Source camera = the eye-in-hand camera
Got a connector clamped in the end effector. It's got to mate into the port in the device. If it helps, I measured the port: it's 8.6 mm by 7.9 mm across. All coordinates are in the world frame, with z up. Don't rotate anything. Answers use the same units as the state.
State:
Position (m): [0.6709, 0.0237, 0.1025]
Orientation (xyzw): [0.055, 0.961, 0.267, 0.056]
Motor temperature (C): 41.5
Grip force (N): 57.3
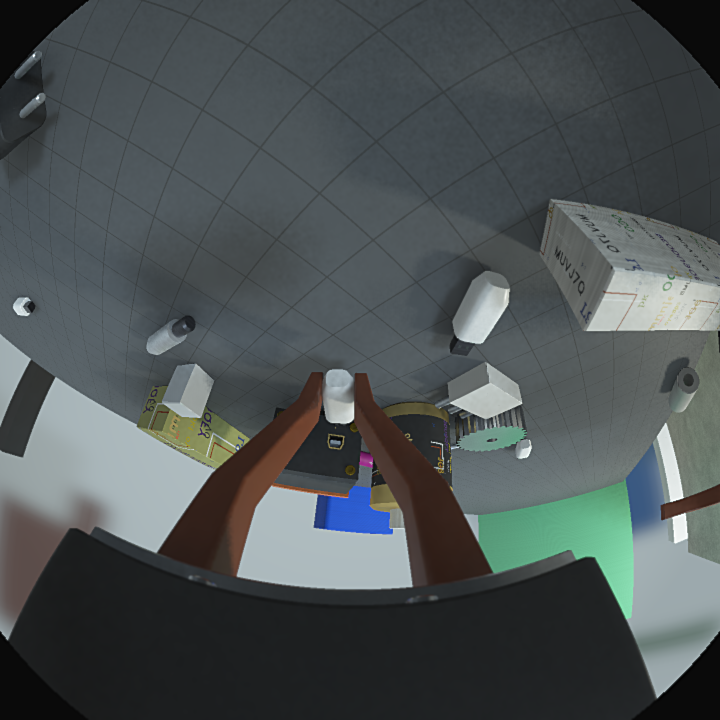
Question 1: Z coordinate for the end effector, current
0.1025
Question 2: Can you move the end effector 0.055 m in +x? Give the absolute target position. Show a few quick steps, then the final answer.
Now at [0.6709, 0.0237, 0.1025]
Move by [0.0550, 0.0000, 0.0000]
x: 0.6709 + 0.0550 = 0.7259
y: 0.0237 + 0.0000 = 0.0237
z: 0.1025 + 0.0000 = 0.1025
Answer: [0.7259, 0.0237, 0.1025]
